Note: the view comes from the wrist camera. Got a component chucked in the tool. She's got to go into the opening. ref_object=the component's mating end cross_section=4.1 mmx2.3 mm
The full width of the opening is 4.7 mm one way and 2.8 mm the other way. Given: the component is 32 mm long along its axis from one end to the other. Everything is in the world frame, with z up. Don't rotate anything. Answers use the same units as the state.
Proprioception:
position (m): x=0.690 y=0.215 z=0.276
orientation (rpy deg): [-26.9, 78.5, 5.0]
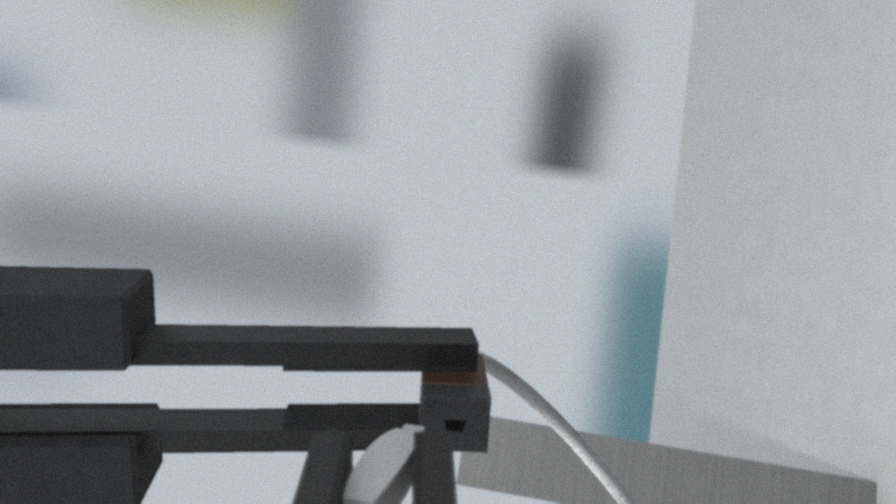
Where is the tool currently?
x=0.690 y=0.215 z=0.276
